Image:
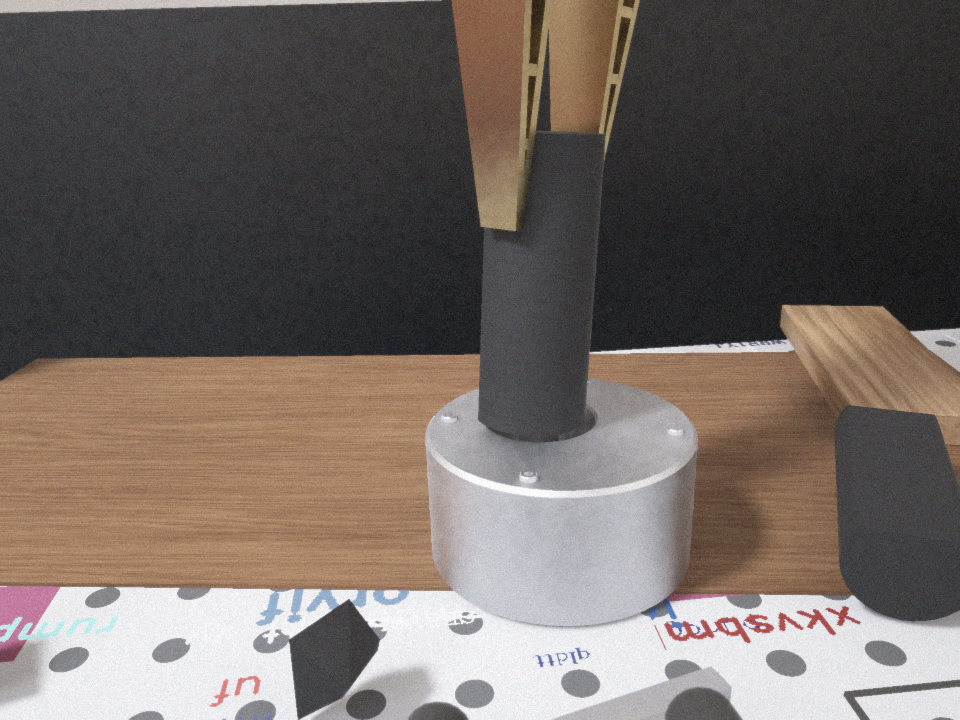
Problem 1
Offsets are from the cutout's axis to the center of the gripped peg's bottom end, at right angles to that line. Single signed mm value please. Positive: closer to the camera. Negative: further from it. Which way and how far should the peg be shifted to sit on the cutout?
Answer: -2.9
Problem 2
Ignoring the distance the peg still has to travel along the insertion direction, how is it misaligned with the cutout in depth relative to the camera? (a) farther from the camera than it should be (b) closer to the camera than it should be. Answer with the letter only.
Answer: b
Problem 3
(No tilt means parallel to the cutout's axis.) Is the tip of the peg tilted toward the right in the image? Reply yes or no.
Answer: no
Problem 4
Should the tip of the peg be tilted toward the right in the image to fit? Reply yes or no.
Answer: yes
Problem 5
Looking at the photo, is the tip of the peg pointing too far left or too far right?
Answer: It's pointing too far left.
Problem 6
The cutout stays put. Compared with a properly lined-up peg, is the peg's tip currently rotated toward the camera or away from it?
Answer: The tip is rotated 4° toward the camera.
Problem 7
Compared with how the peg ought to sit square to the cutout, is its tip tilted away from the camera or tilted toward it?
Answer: Toward it
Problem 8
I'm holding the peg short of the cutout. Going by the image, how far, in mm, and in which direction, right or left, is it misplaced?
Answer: 3.8 mm, left
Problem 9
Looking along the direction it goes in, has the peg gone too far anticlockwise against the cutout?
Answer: Yes
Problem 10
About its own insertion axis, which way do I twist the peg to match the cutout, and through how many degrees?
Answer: Clockwise, through 24 degrees.
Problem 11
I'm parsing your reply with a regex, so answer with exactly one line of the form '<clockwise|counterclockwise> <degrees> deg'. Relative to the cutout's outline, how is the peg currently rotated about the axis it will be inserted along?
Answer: counterclockwise 24 deg
